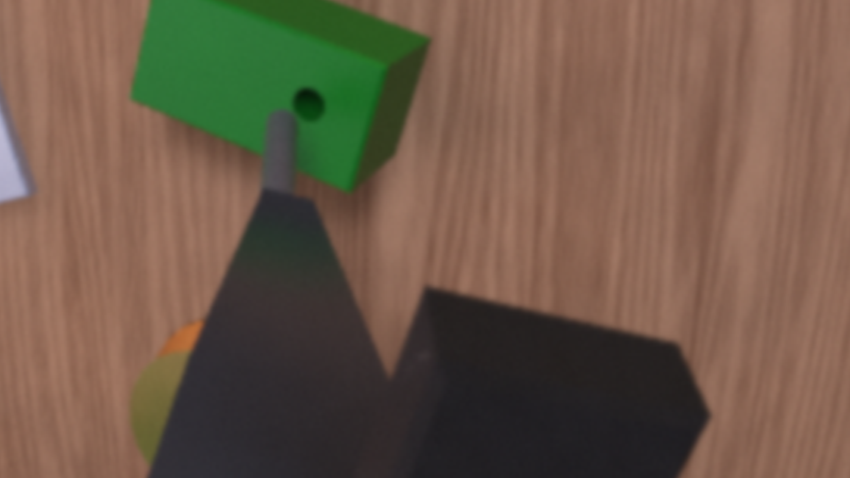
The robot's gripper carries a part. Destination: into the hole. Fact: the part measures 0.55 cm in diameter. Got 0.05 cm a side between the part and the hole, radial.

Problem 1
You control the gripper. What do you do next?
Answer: Swing the part's tail end 23.0° left and 5.9° toward the top of the picture, pivoting on its leading end. Shift the part 0.6 mm toward the top of the picture. Then guide it straight in.
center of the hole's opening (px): (308, 104)
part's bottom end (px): (281, 124)
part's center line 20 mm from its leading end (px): (278, 172)
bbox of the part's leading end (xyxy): [265, 109, 297, 138]
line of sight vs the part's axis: 22.4°
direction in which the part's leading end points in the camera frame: [0.00, -0.43, 0.90]
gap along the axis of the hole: 11.1 mm
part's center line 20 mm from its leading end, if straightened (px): (228, 157)
